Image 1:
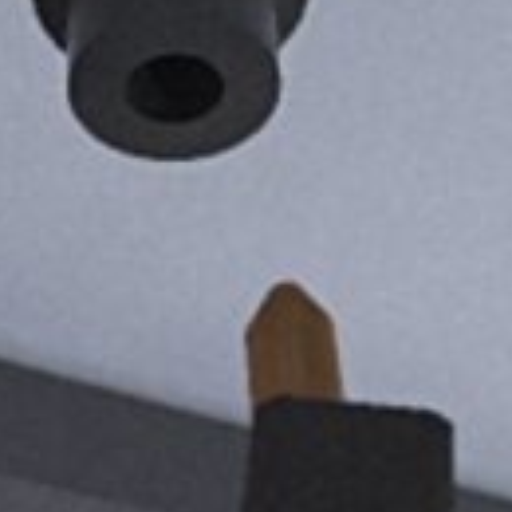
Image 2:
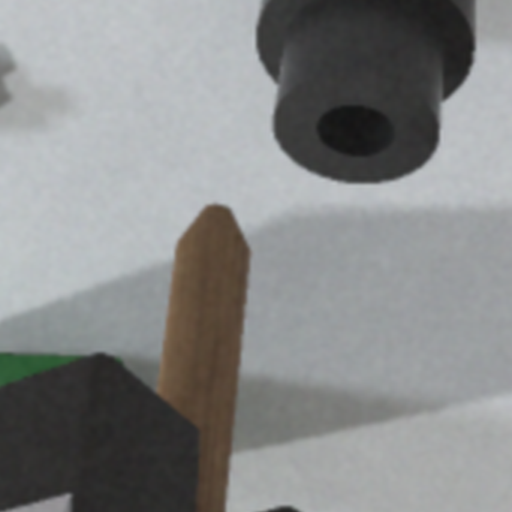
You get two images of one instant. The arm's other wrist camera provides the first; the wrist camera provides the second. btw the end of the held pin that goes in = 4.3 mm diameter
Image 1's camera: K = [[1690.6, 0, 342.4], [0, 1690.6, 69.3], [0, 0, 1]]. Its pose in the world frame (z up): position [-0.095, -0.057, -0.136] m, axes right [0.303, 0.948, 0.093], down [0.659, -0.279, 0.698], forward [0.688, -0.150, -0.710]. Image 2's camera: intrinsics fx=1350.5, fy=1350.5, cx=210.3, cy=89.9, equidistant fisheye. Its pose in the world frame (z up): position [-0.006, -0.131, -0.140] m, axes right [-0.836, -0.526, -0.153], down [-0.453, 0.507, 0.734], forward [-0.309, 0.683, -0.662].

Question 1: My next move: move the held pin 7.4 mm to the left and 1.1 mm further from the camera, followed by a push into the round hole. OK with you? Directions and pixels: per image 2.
Not yet. That move goes the wrong way. Swing the held pin's back end 3° to the left and 5° nearer to the camera, pivoting on its leading end. Shift the held pin 7.4 mm to the right and 1.1 mm further from the camera. Then slide it straight in.
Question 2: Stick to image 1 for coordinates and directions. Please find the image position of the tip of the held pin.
(285, 294)
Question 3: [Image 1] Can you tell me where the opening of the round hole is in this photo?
(174, 89)
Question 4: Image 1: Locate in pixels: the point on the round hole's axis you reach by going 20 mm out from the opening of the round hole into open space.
(185, 439)
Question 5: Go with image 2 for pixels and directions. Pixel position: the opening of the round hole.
(355, 131)
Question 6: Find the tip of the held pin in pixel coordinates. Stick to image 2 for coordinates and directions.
(217, 212)
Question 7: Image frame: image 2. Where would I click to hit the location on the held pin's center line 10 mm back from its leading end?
(199, 369)
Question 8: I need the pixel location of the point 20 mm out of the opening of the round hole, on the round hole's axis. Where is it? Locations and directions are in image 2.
(322, 416)
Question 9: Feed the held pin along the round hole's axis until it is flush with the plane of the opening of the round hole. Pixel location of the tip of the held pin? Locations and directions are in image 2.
(238, 102)
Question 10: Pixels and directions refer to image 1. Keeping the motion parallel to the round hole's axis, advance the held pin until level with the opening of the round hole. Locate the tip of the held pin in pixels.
(274, 163)
